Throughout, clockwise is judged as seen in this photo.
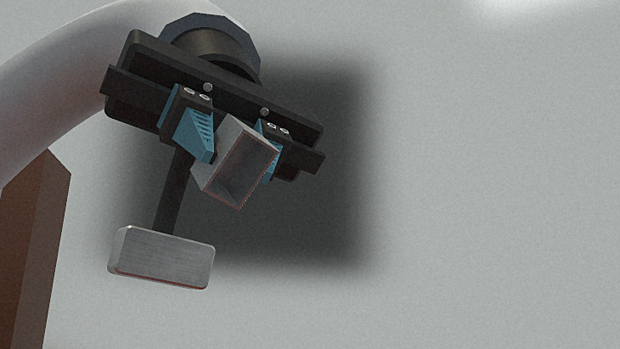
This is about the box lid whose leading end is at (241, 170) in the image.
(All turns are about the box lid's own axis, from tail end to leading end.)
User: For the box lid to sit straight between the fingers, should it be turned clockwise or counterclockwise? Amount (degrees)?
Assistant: Counterclockwise, 11 degrees

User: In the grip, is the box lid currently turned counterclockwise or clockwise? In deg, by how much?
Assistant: Clockwise, 11 degrees
